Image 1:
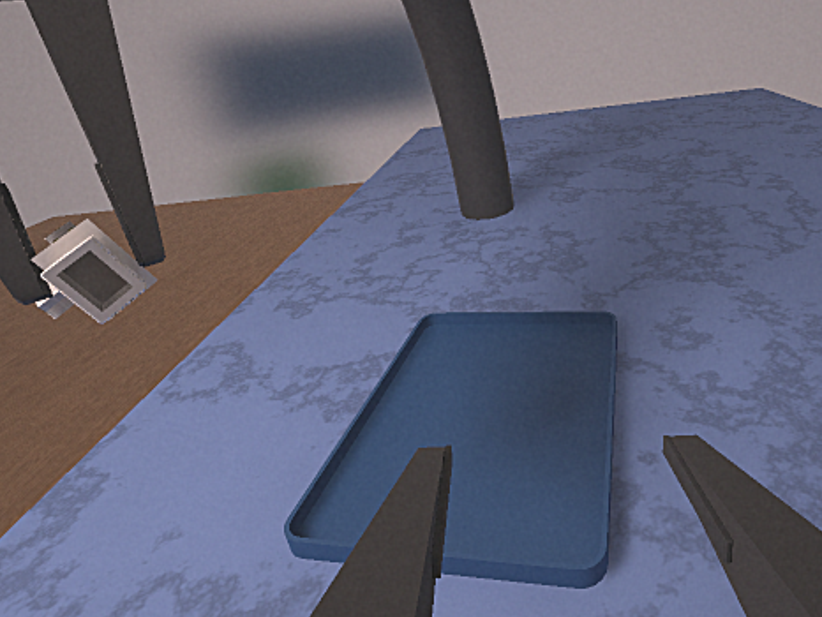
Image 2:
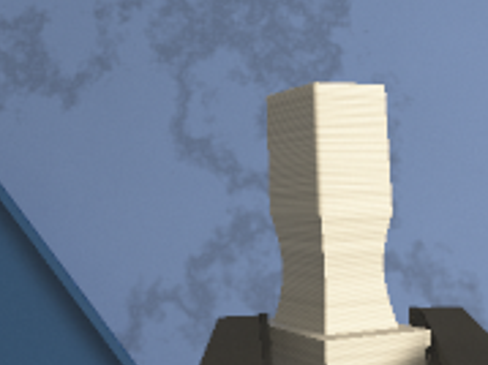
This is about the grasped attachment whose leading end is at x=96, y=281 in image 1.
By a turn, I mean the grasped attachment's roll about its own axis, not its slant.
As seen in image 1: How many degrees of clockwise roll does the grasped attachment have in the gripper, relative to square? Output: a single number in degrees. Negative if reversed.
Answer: -24

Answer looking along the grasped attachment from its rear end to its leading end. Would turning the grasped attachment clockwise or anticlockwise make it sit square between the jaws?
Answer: anticlockwise
